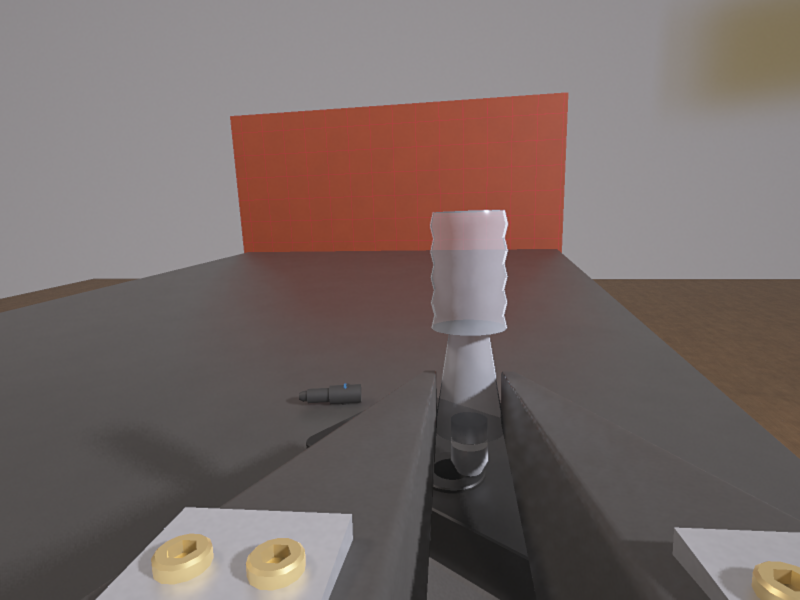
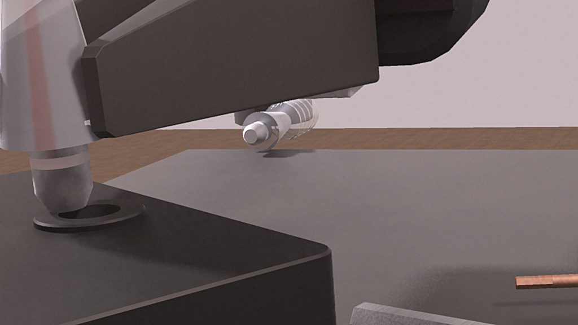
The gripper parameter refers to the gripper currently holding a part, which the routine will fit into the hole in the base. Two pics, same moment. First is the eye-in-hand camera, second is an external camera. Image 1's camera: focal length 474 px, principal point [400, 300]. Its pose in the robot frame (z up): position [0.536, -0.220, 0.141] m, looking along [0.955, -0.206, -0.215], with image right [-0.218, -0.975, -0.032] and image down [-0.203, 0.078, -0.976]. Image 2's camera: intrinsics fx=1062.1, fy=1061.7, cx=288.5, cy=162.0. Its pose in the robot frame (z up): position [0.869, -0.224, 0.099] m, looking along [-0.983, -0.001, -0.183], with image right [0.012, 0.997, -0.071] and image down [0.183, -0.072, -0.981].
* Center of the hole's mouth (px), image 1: [451, 468]
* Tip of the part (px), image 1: [469, 469]
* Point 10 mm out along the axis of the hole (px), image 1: [451, 440]
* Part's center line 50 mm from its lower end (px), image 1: [468, 315]
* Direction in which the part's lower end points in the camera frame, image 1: [0.03, 0.99, 0.15]
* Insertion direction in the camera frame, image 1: [0.03, 0.98, 0.22]
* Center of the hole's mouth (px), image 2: [89, 211]
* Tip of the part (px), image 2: [66, 206]
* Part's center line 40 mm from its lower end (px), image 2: [37, 3]
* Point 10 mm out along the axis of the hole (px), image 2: [84, 161]
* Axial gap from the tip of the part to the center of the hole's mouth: 0.6 mm
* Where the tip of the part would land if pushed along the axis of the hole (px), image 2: [67, 209]
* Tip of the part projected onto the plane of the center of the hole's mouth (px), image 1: [469, 471]

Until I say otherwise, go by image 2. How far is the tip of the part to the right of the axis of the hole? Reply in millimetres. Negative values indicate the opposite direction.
-4.3

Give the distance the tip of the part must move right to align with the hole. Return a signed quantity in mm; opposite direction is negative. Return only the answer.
4.3

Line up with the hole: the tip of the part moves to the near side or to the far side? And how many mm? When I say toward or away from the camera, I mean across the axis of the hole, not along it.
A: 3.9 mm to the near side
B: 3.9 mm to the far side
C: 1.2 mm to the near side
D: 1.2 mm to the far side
A

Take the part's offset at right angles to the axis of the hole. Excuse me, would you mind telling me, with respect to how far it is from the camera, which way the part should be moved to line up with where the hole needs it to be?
Nearer the camera

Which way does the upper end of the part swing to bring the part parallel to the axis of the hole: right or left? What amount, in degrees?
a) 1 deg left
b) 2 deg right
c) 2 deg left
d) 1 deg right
b

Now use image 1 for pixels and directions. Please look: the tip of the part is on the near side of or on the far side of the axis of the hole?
Near side

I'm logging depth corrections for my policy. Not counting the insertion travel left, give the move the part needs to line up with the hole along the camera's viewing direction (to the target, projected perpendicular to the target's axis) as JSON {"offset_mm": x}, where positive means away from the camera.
{"offset_mm": 1.1}
